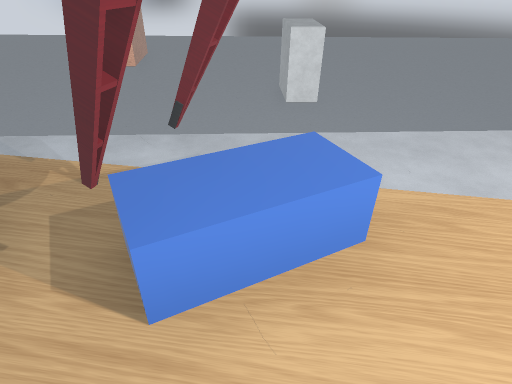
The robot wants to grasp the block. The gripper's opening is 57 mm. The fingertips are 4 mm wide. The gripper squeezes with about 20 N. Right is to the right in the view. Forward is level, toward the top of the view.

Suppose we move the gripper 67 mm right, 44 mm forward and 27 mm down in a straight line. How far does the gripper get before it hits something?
About 49 mm
